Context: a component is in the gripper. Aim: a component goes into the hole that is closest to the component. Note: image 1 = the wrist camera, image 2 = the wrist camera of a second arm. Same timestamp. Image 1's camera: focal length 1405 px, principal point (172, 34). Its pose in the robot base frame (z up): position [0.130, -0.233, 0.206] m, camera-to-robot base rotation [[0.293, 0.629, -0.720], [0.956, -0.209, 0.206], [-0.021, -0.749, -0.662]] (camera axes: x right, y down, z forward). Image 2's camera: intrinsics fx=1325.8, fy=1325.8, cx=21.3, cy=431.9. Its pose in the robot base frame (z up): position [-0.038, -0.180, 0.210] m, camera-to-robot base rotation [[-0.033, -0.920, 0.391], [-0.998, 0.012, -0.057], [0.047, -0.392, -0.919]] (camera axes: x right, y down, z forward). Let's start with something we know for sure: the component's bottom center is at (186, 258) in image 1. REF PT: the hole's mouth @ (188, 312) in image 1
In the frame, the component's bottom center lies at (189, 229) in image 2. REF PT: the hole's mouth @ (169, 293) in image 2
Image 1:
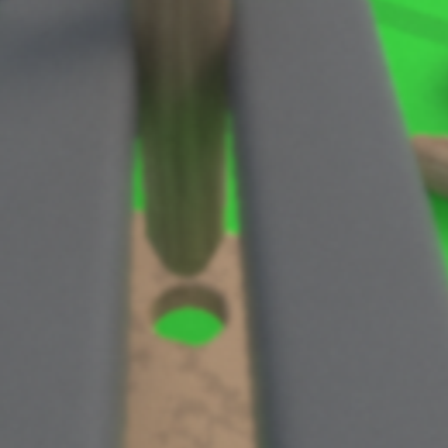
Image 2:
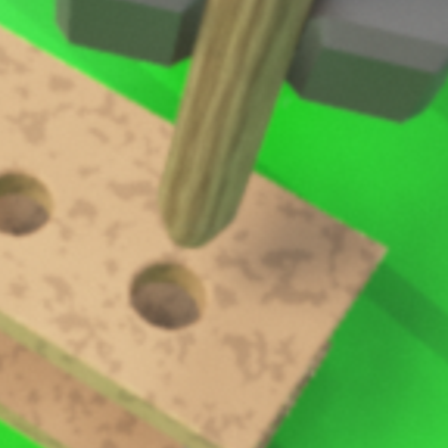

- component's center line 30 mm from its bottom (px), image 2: (249, 30)
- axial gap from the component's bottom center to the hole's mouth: 11.5 mm
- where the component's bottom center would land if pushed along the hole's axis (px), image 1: (187, 323)

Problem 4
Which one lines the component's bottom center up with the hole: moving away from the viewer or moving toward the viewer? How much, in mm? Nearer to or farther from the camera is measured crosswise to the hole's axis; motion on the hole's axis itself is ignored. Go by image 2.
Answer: toward, 1.6 mm
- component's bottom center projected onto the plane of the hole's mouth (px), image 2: (173, 282)

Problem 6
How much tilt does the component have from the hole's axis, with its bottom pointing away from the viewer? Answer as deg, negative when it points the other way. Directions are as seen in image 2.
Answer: -3

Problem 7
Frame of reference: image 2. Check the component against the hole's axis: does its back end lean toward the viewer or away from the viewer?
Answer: away
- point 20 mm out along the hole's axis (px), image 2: (199, 196)
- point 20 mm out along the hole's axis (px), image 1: (185, 193)

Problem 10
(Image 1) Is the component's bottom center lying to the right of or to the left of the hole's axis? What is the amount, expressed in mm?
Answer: left, 0.1 mm

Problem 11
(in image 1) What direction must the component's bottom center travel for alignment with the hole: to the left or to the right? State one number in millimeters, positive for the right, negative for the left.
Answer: 0.1

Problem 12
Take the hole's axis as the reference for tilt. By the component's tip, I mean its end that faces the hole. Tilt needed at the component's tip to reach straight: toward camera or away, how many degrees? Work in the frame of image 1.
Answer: Toward, 3°
